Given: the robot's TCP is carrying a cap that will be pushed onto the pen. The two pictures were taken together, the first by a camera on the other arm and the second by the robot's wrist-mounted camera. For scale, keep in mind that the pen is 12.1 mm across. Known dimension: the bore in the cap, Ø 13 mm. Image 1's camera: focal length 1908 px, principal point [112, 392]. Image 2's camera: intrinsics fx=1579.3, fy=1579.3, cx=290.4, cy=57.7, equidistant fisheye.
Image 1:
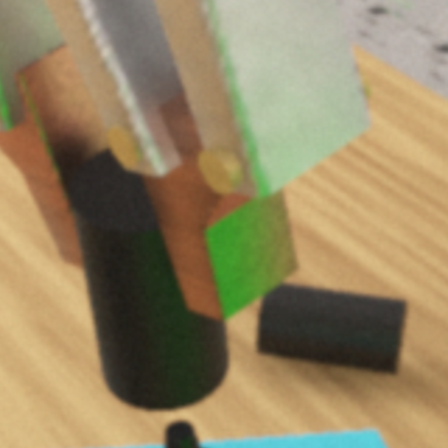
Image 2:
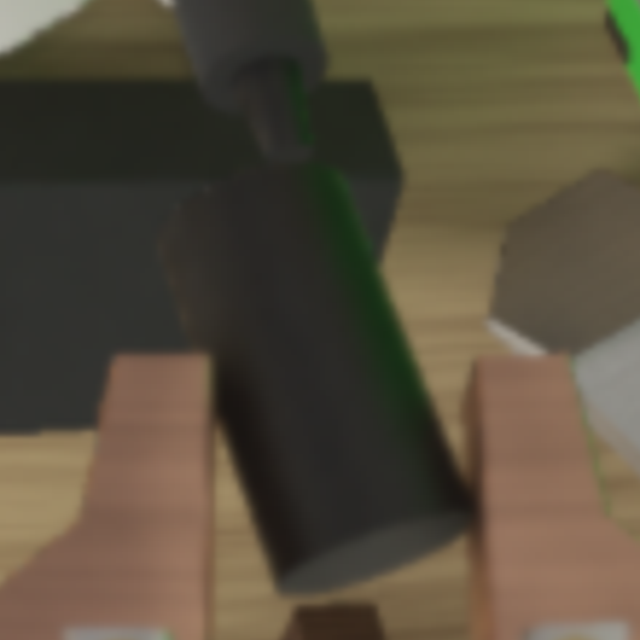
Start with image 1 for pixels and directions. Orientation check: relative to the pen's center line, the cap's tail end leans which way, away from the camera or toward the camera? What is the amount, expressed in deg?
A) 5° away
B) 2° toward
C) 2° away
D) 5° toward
D
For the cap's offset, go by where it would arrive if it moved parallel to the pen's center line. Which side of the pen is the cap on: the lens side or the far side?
the far side
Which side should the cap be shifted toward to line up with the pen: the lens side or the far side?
the lens side
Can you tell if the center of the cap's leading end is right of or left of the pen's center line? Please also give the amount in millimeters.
0 mm
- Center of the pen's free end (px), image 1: [179, 430]
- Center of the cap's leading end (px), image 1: [166, 366]
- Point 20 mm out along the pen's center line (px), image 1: [160, 299]
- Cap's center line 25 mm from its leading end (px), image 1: [143, 207]
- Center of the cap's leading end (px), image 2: [251, 213]
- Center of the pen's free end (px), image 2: [290, 156]
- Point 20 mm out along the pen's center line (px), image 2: [359, 380]
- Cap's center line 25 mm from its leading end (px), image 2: [362, 514]
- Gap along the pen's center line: 6 mm
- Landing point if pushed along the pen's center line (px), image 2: [233, 152]
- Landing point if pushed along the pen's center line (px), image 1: [171, 401]
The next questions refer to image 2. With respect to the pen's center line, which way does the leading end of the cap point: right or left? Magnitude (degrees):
Left, 4°
